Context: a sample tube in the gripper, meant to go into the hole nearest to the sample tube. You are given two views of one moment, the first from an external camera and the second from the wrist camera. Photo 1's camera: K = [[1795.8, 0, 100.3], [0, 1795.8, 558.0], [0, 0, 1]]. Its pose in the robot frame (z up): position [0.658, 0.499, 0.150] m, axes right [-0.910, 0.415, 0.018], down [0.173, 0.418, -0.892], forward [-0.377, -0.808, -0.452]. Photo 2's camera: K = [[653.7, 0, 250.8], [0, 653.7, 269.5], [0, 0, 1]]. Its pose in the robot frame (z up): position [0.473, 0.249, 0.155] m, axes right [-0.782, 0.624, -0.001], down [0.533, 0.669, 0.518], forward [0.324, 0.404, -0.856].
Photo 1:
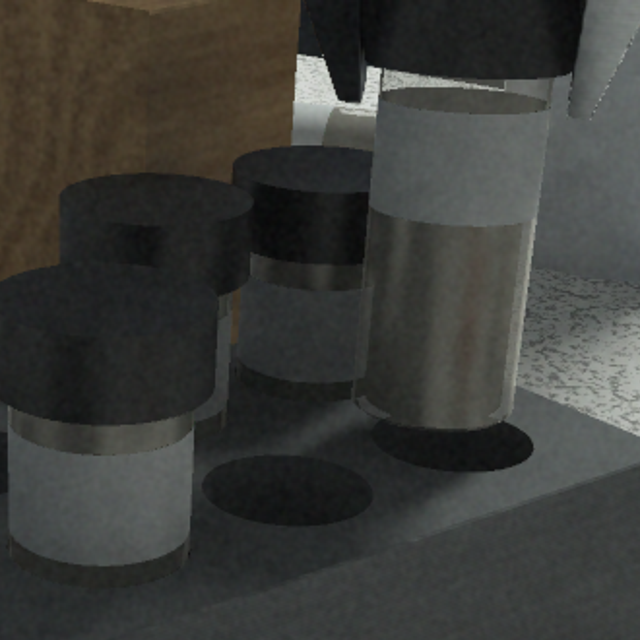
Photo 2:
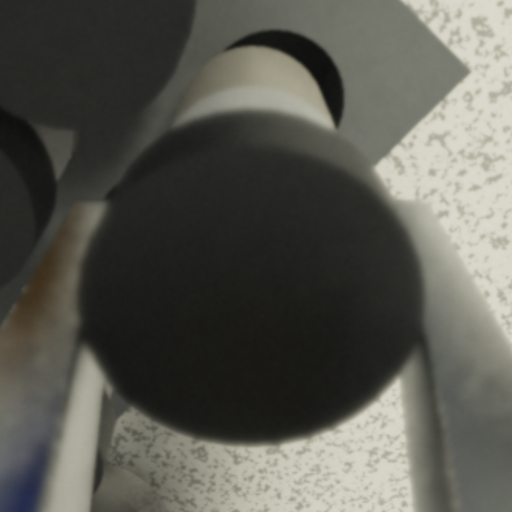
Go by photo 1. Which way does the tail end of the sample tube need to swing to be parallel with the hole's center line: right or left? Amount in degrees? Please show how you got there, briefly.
Tip at [430, 408]
50 mm back along its center line: [465, 90]
If it were straight, that would be at [464, 94]
The difference has a component of 0.3 px left
At about 6.83 px/mm, that's 0.3 / 6.83 = 0.0 mm
Its tail end leans asin(0.0 / 50) = 0° that way
=> 0°

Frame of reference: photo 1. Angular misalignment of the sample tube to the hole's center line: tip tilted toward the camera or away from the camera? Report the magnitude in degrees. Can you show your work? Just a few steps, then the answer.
If it were straight, the sample tube would be seen about 69° from end-on
It's seen about 72° from end-on
Its tail end leans 72 - 69 = 3° away from the camera, so its tip points toward the camera
=> toward, 3°

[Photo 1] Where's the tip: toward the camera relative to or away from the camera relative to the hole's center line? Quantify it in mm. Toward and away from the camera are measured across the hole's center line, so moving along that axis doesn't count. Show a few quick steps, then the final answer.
Photo 1: tip at [430, 408], hole at [452, 439]
Photo 2: tip at [252, 120], hole at [273, 103]
Let g be the gap along the axis, d the offset away from photo 1's camera, and s the offset to the right in photo 1
s ≈ -3.9 mm
In photo 1 it looks 4.6 mm out along the axis: 0.92 g + 0.38 d = 4.6
In photo 2 it looks 2.5 mm out along the axis: 0.29 g - 0.95 d + 0.07 s = 2.5
Solving: g = 5.5 mm, d = -1.2 mm
=> toward, 1.2 mm

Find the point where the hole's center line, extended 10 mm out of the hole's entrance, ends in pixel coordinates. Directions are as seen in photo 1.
[458, 381]

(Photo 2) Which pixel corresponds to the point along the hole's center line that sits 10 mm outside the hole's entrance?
[275, 121]

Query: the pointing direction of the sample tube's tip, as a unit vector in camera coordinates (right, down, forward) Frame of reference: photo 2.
[0.00, -0.46, 0.89]

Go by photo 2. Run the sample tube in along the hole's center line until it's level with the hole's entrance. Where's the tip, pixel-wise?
[252, 111]

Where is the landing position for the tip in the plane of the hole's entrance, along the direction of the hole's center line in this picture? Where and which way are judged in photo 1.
[427, 440]

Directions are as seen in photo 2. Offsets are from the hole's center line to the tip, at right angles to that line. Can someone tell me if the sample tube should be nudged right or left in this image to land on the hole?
It should be nudged right.

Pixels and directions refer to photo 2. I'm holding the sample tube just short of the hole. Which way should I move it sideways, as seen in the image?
Right.
